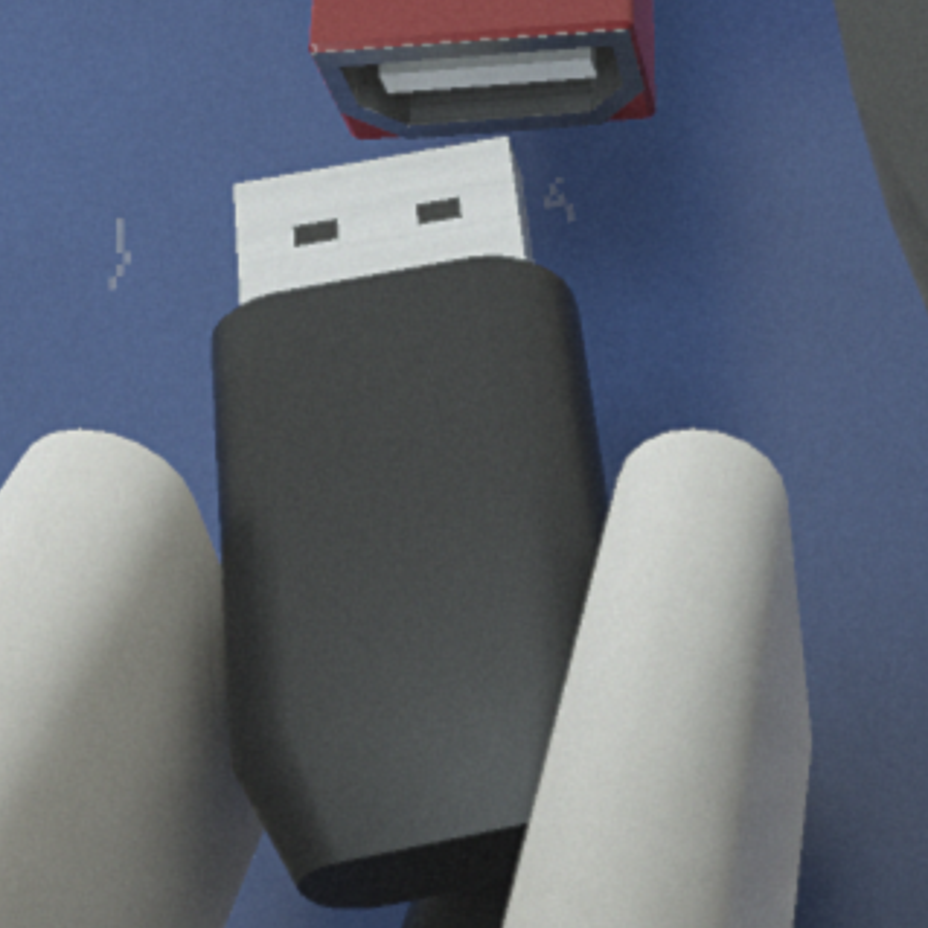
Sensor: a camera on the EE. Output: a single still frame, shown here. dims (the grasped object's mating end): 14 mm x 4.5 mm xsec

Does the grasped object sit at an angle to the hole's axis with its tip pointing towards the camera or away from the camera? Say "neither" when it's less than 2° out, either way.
away
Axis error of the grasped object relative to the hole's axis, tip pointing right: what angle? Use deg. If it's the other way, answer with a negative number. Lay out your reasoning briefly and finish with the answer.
Tip at (385, 185)
30 mm back along its center line: (437, 694)
If it were straight, that would be at (358, 710)
The difference has a component of 78.7 px right
At about 23.03 px/mm, that's 78.7 / 23.03 = 3.4 mm
Its rear end leans asin(3.4 / 30) = 7° that way, so its tip points left
Final answer: -7
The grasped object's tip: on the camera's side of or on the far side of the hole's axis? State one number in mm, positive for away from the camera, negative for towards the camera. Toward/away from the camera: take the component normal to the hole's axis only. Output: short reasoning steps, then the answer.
Tip at (385, 185), hole at (488, 87)
Gap along the axis ≈ 5.4 mm
Pushed straight in, it lands at (389, 104)
Its miss has a component of 30.4 px away from the camera
Scale that way ≈ 12.92 px/mm
Offset = 30.4 / 12.92 = 2.4 mm
Final answer: 2.4
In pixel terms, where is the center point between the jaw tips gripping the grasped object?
(449, 610)
